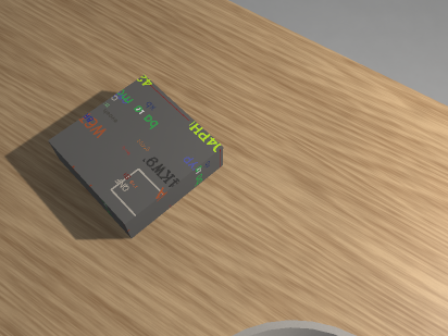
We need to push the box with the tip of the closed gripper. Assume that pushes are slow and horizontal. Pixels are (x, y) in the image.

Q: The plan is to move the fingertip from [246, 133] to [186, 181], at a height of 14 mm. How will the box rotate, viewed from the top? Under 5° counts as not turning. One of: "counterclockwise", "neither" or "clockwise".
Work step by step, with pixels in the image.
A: In the image, it goes mostly left.
The center of mass is at [138, 153].
The push's line passes below the center of mass.
Pushing left, below the center of mass, turns it clockwise.
Answer: clockwise
